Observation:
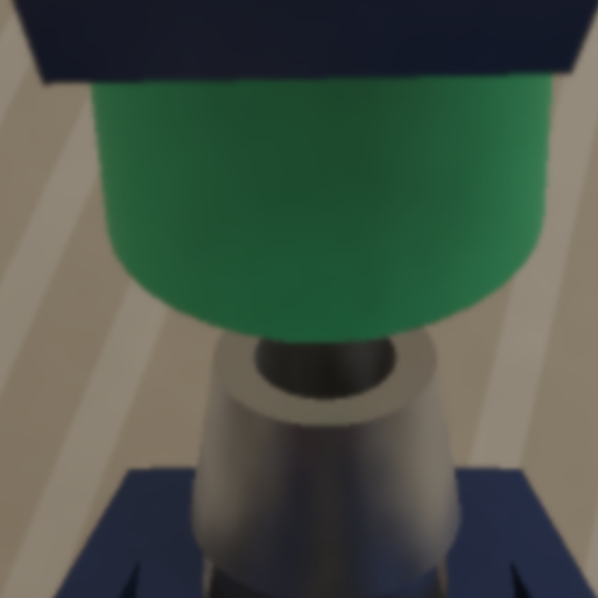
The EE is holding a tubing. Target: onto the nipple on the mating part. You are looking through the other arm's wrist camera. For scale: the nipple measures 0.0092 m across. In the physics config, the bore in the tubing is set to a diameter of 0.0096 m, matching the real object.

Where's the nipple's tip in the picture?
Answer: [325, 356]

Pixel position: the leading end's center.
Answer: [325, 214]

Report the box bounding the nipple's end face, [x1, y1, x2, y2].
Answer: [213, 292, 436, 424]

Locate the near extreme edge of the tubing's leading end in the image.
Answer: [325, 350]

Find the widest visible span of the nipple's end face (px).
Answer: 223 px

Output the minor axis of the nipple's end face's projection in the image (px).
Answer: 133 px

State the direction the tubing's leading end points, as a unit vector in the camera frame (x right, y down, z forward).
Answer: [0.02, 0.72, 0.69]

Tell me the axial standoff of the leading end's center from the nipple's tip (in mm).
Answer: 6.9 mm

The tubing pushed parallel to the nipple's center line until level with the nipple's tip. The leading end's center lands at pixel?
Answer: [325, 401]

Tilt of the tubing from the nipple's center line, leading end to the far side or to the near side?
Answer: far side

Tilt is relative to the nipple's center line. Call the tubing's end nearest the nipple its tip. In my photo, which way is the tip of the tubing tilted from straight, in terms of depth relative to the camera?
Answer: Away from the camera

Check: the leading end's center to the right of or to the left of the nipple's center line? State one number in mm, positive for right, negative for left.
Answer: 0.0

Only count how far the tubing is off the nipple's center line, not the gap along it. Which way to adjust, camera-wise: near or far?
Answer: Far.

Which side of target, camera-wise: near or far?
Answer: Near.

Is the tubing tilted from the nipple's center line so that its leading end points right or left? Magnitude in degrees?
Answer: right, 1 deg

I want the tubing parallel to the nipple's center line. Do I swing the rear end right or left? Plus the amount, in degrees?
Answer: right, 1 deg
